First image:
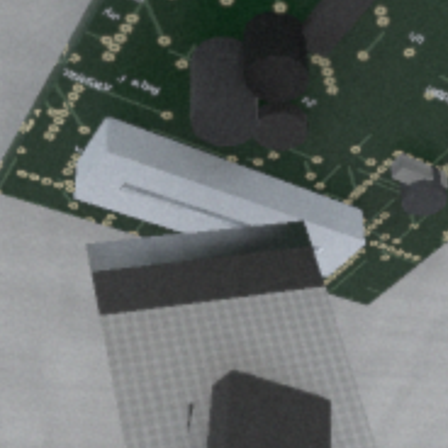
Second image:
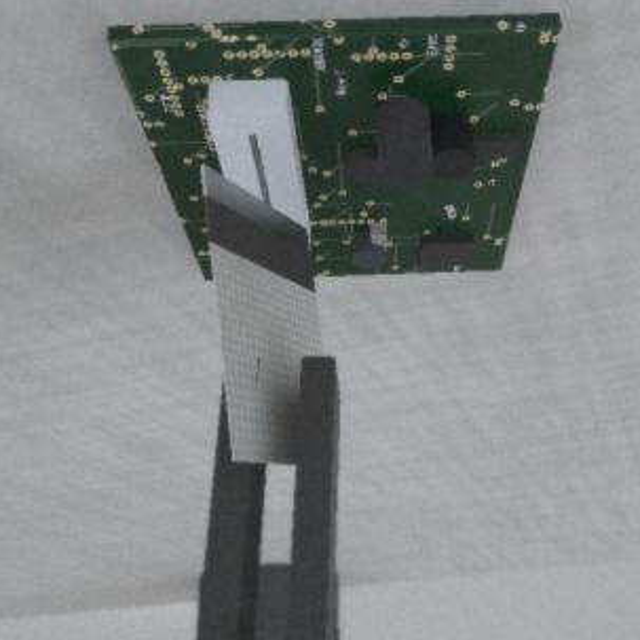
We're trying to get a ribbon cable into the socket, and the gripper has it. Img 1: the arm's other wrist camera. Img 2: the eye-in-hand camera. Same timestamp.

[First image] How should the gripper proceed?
Tilt the ribbon cable's rear end 12° left, pivoting on its leading end. Roll it 23° clockwise, as seen from its rear end. Shift the ribbon cable 3.5 mm right and 1.4 mm away from the camera. Then slide it straight in.

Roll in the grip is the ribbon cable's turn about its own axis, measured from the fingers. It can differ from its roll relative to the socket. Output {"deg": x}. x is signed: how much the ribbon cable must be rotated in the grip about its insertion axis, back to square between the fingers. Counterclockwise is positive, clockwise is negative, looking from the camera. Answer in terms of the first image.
{"deg": -22}
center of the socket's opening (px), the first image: (227, 221)
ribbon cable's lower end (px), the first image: (198, 232)
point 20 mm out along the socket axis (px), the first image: (228, 363)
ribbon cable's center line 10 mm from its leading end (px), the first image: (216, 301)
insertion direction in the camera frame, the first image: [-0.08, -0.88, 0.47]
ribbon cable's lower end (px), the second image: (259, 200)
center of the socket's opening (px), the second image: (265, 197)
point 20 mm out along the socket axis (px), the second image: (262, 328)
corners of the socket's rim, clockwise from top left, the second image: (248, 137), (255, 137), (280, 247), (274, 247)
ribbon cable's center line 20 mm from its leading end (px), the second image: (277, 344)
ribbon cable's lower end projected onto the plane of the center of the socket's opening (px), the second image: (259, 182)
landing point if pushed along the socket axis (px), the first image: (198, 213)

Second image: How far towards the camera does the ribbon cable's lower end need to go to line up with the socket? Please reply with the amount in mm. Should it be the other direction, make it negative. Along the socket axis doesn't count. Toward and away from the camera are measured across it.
-3.6

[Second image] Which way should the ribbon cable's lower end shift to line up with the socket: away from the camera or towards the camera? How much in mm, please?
3.6 mm away
